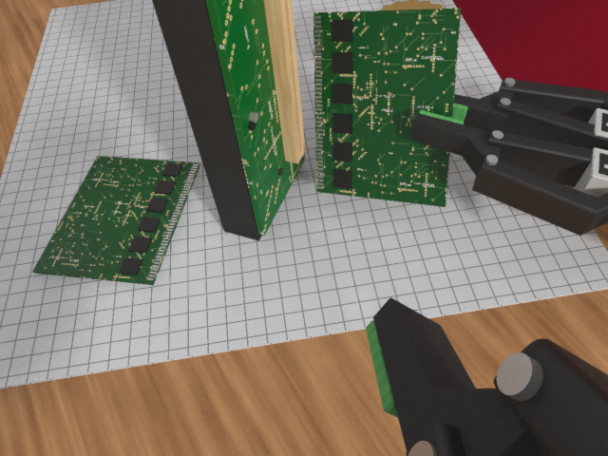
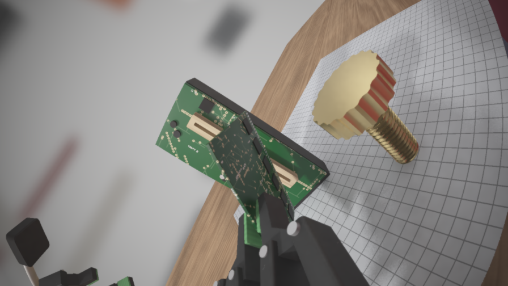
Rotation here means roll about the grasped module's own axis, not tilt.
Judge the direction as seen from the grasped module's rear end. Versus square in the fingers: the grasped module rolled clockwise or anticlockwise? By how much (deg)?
clockwise, 29 deg
